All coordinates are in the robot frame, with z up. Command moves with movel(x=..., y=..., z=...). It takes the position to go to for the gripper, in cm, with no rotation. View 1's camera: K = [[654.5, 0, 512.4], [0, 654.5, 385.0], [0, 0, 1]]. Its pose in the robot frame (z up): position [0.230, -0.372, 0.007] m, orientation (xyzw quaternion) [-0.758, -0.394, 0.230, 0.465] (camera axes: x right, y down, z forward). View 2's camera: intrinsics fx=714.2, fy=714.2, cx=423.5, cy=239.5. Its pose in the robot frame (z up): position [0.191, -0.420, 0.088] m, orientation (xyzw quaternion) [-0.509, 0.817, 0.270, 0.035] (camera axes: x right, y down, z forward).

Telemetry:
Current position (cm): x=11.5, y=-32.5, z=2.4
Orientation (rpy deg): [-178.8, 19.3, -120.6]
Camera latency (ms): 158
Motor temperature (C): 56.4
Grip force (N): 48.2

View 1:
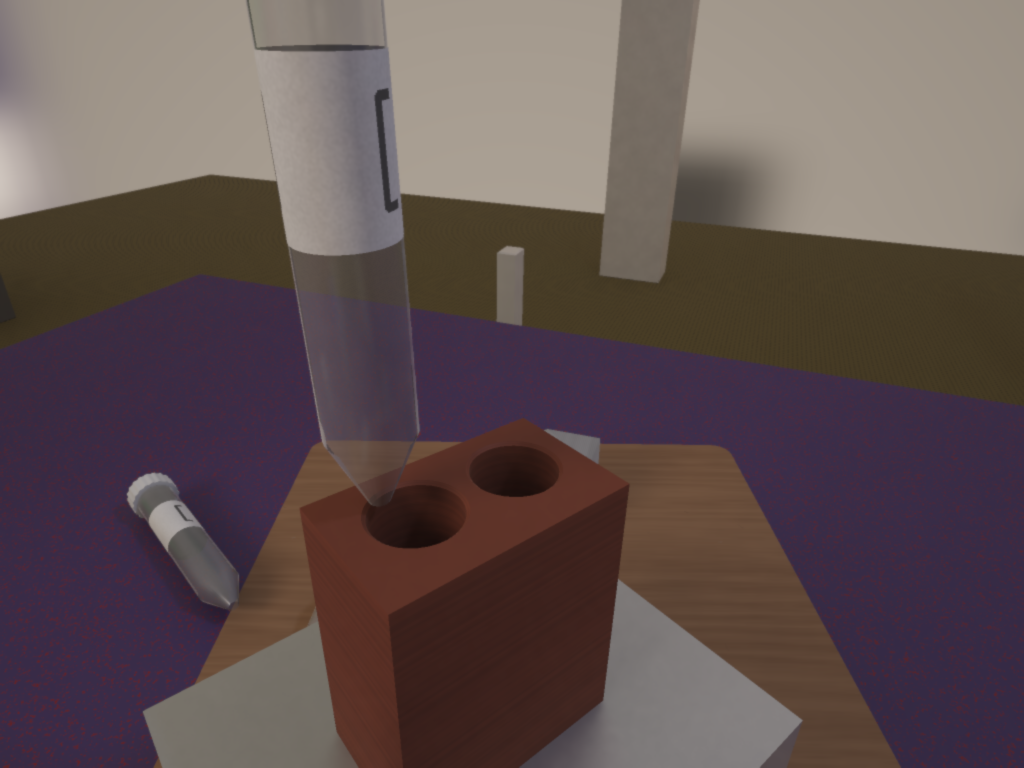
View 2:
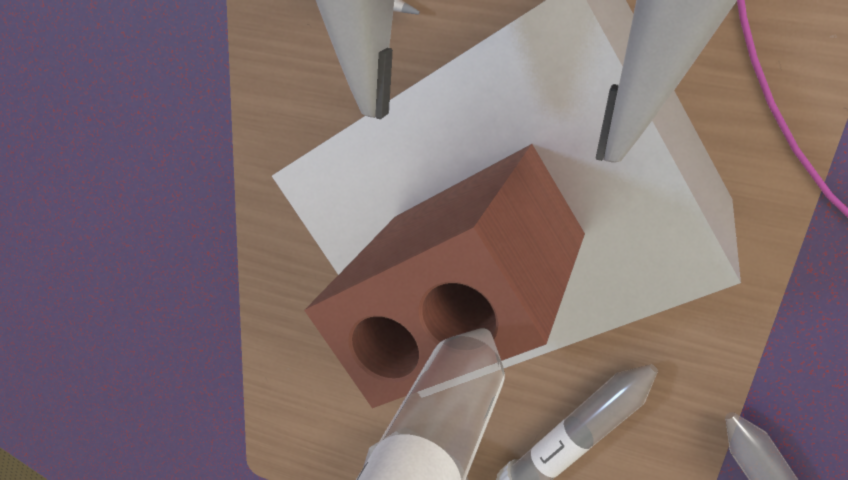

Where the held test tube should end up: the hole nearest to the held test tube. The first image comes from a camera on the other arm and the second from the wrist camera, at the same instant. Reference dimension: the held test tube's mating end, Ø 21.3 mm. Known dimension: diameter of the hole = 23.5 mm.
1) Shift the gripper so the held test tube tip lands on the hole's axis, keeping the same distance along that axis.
movel(x=12.2, y=-31.9, z=2.4)
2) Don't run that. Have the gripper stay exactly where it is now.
movel(x=11.5, y=-32.5, z=2.4)
